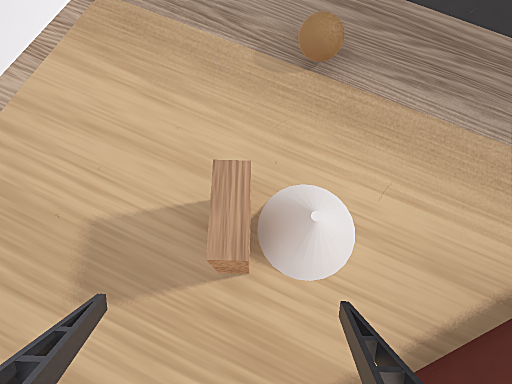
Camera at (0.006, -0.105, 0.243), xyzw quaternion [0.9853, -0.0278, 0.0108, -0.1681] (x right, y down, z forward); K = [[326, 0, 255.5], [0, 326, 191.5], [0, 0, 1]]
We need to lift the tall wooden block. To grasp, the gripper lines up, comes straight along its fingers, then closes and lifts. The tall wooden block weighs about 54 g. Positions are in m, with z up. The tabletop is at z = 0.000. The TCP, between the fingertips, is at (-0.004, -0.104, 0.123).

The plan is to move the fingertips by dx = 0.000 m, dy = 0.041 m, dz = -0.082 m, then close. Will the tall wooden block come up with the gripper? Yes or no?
Yes

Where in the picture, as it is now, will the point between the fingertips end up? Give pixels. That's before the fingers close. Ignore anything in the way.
(231, 237)

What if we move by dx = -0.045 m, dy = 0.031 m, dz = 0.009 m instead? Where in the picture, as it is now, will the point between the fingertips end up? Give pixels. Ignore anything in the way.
(90, 219)

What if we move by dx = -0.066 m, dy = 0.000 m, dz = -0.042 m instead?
(87, 314)

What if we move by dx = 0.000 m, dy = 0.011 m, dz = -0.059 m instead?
(231, 283)

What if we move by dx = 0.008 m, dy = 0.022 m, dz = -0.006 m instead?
(244, 242)

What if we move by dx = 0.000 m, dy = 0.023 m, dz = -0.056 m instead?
(230, 260)

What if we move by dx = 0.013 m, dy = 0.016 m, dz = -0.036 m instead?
(256, 268)

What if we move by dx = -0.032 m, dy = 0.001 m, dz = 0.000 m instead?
(131, 309)

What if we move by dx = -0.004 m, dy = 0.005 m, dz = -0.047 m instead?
(223, 295)
